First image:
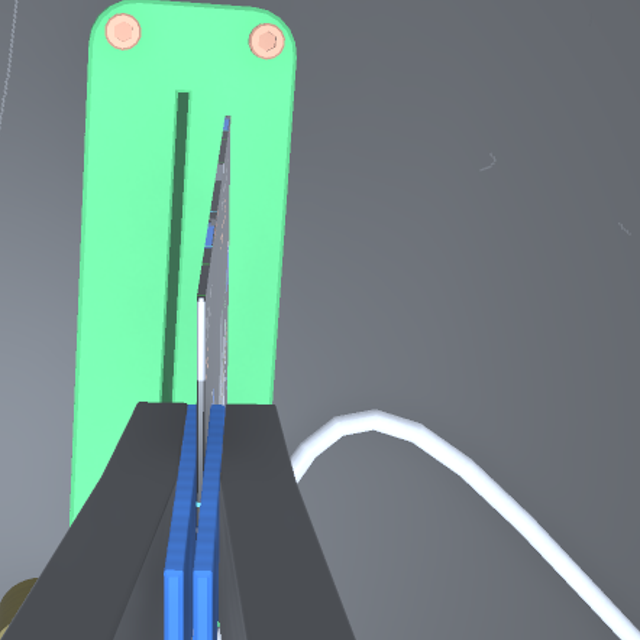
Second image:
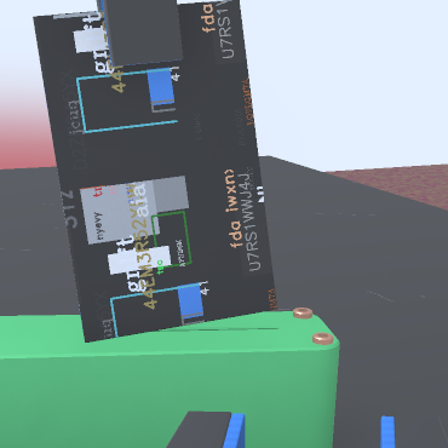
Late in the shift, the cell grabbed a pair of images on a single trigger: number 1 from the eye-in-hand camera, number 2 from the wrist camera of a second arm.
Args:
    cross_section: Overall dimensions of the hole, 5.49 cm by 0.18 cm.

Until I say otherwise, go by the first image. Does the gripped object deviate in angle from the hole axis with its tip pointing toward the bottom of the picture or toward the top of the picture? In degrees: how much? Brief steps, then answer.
Tip at (226, 270)
50 mm back along its center line: (213, 391)
If it were straight, that would be at (264, 341)
The difference has a component of 49.9 px toward the bottom of the picture
At about 7.19 px/mm, that's 49.9 / 7.19 = 6.9 mm
Its back end leans asin(6.9 / 50) = 8° that way, so its tip points toward the top of the picture
Final answer: 8 degrees up

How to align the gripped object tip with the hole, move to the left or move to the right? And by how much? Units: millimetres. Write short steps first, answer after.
Tip at (226, 270), hole at (175, 252)
Gap along the axis ≈ 4.0 mm
Pushed straight in, it lands at (223, 266)
Its miss has a component of 48.8 px to the right
Scale that way ≈ 5.78 px/mm
Offset = 48.8 / 5.78 = 8.4 mm
Final answer: 8.4 mm left

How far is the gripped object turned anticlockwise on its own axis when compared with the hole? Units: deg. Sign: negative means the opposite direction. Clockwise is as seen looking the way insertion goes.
3

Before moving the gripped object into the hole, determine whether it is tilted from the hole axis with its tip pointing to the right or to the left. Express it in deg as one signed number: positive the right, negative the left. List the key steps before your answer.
Tip at (226, 270)
50 mm back along its center line: (213, 391)
If it were straight, that would be at (264, 341)
The difference has a component of 49.6 px to the left
At about 7.41 px/mm, that's 49.6 / 7.41 = 6.7 mm
Its back end leans asin(6.7 / 50) = 8° that way, so its tip points to the right
Final answer: 8

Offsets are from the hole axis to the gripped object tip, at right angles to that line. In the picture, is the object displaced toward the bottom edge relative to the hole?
Yes

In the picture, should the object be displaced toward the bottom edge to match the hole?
No
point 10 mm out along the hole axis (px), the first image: (178, 263)
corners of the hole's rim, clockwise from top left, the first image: (178, 95), (189, 96), (172, 403), (161, 402)
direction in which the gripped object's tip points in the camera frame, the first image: [0.00, -0.33, 0.94]
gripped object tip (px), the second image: (183, 325)
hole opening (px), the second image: (185, 329)
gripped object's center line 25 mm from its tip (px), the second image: (171, 236)
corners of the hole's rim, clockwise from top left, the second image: (88, 330), (277, 326), (278, 328), (89, 332)
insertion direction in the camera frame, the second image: [-0.08, 0.96, 0.28]
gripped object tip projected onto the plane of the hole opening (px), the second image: (183, 339)
